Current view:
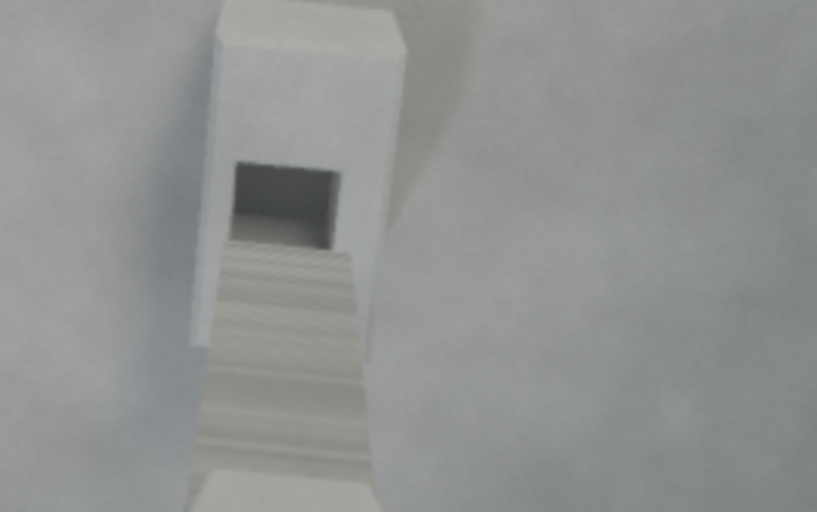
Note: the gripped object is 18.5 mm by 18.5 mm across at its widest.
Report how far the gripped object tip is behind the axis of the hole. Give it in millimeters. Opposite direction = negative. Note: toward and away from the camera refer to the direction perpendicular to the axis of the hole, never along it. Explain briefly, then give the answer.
Leading end at (281, 304), hole at (283, 216)
Gap along the axis ≈ 41.3 mm
Pushed straight in, it lands at (283, 201)
Its miss has a component of 14.9 px toward the viewer
Scale that way ≈ 5.2 px/mm
Offset = 14.9 / 5.2 = 2.9 mm
=> -2.9

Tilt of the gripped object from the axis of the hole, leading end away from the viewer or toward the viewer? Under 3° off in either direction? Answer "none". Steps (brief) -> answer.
If it were straight, the gripped object would be seen about 26° from end-on
It's seen about 27° from end-on
Its tail end leans 27 - 26 = 1° away from the viewer, so its leading end points toward the viewer
=> none

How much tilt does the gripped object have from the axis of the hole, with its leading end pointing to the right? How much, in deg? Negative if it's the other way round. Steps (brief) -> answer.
Leading end at (281, 304)
30 mm back along its center line: (277, 418)
If it were straight, that would be at (278, 414)
The difference has a component of 0.4 px to the left
At about 8.15 px/mm, that's 0.4 / 8.15 = 0.0 mm
Its tail end leans asin(0.0 / 30) = 0° that way
=> 0

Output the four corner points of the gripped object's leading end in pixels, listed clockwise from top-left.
(224, 239), (350, 252), (337, 367), (213, 354)

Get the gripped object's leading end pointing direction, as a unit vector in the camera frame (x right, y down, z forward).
[0.03, -0.23, 0.97]
